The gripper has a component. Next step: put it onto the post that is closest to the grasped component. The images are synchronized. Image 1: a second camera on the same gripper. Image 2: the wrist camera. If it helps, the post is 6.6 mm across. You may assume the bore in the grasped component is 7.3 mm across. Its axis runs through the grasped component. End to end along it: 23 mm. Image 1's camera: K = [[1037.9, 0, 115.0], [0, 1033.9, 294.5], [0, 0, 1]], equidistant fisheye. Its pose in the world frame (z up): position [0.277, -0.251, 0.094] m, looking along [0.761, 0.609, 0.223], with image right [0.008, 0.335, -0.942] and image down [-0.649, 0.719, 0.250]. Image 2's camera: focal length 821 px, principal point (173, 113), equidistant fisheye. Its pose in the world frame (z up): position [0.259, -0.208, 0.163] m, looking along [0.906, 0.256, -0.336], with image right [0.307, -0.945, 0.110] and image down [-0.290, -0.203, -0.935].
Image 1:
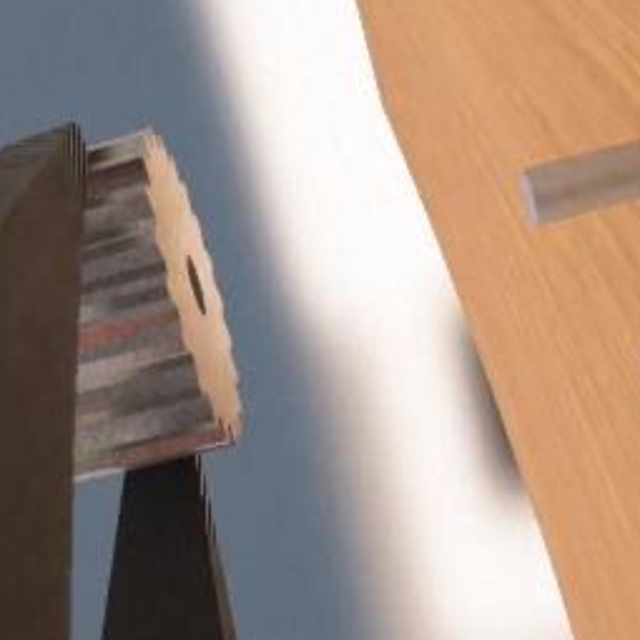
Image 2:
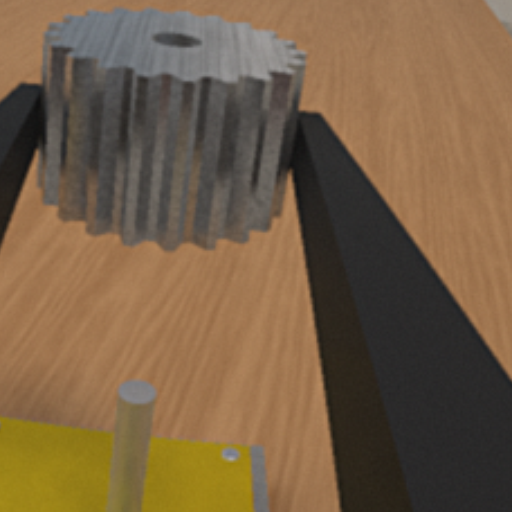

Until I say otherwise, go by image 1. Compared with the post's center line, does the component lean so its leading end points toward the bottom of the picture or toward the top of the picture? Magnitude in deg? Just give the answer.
1° up

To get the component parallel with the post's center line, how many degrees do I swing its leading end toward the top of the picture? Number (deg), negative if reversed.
-1
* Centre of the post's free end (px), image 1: (528, 198)
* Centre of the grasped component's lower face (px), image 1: (196, 284)
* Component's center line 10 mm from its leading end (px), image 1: (113, 307)
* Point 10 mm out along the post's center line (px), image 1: (443, 220)
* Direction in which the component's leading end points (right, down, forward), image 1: [0.94, -0.26, -0.22]
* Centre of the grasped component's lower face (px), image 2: (160, 189)
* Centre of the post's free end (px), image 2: (137, 391)
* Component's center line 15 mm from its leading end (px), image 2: (170, 95)
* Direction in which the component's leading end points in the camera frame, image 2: [-0.10, 0.93, 0.34]
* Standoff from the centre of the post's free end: 38.9 mm
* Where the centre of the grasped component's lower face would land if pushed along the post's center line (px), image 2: (137, 391)
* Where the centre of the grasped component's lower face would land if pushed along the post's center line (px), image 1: (527, 197)

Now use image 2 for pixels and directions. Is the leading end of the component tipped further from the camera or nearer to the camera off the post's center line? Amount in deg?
0°
